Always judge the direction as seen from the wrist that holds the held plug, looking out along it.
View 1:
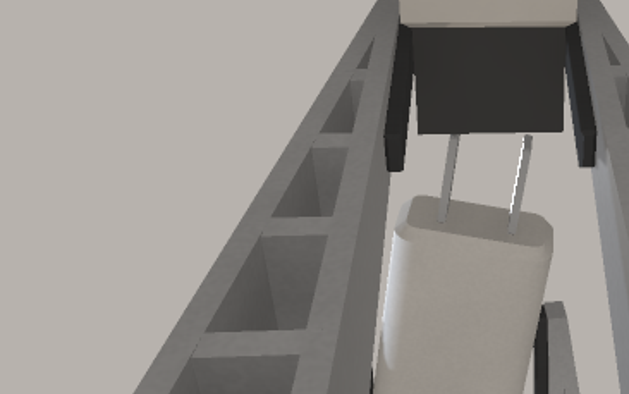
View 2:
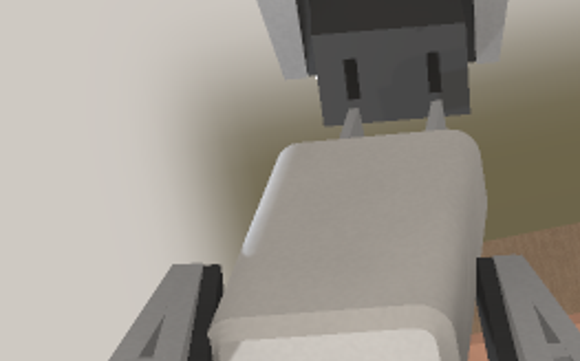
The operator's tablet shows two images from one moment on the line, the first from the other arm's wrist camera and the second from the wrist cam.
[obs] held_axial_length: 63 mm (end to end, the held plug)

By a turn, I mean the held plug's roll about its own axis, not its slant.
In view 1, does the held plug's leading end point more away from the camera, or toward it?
toward
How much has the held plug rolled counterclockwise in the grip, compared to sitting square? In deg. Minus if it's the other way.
10
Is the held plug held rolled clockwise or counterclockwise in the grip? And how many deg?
counterclockwise, 10 deg
